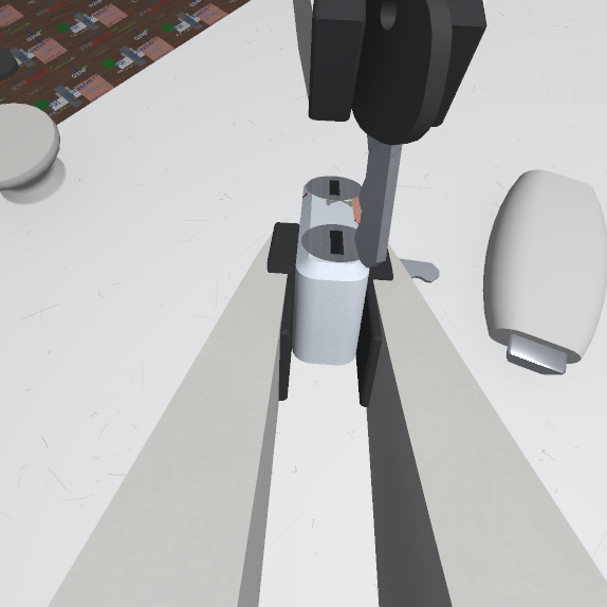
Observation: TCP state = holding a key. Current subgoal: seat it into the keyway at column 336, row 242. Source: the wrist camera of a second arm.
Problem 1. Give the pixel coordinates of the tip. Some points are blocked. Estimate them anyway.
(367, 263)
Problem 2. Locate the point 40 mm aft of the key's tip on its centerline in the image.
(396, 19)
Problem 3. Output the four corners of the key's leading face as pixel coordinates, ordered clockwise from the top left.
(359, 260), (368, 259), (375, 266), (366, 268)
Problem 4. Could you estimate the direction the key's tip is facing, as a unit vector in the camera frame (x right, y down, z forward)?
[-0.01, 0.85, 0.52]
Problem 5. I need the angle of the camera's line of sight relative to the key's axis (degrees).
57°
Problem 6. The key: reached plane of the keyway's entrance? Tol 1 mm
yes
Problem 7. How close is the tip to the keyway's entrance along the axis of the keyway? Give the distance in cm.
0.07 cm
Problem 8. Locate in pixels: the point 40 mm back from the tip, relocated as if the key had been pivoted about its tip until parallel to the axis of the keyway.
(406, 20)
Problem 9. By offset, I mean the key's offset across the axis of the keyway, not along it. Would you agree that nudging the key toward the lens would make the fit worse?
Yes
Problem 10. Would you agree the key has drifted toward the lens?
Yes
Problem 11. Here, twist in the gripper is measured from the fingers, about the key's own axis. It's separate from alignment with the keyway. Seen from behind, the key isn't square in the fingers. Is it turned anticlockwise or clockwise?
anticlockwise
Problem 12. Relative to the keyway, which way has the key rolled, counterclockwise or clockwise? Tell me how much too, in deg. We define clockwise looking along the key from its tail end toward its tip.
counterclockwise, 24°
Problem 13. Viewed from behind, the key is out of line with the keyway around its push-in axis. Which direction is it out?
Counterclockwise
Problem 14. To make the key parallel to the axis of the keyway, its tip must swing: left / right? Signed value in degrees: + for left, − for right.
2
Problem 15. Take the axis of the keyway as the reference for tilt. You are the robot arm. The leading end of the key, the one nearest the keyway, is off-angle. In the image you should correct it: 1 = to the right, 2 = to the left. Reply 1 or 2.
2
